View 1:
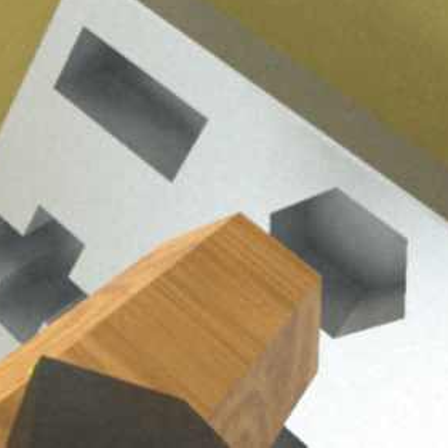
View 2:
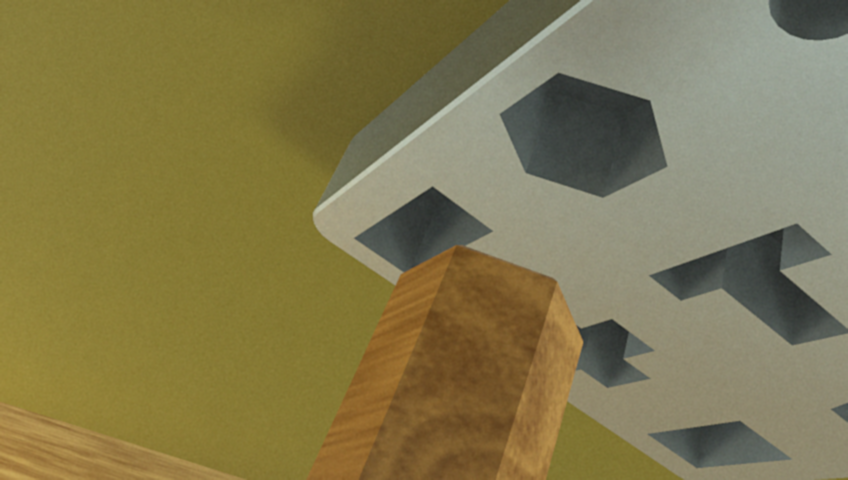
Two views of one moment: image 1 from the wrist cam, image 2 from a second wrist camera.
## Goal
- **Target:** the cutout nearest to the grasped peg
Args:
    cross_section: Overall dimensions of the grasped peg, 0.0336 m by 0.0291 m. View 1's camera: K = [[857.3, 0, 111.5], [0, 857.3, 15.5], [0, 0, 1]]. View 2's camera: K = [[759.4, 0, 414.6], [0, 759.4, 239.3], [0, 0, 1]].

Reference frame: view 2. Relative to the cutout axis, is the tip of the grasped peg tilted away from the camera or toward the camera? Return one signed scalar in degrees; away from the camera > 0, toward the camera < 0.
1
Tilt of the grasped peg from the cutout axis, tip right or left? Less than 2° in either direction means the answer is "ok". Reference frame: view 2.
ok
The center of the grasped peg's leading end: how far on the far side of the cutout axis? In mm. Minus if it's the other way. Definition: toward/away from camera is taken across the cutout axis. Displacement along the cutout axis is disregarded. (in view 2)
5.2
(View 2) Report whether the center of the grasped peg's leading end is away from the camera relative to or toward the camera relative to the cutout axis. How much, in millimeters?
away, 5.2 mm
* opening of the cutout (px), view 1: [334, 264]
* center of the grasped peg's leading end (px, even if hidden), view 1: [240, 301]
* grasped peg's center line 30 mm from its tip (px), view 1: [164, 380]
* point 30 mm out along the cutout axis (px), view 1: [285, 324]
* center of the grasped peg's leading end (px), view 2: [492, 302]
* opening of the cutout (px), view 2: [582, 140]
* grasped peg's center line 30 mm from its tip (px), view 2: [435, 459]
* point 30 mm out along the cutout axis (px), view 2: [545, 262]
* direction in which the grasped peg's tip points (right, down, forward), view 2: [0.35, -0.76, 0.55]
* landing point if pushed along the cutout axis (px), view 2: [544, 147]
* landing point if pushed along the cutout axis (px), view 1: [310, 230]
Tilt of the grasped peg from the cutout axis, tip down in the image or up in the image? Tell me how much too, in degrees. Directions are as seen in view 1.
down, 1°
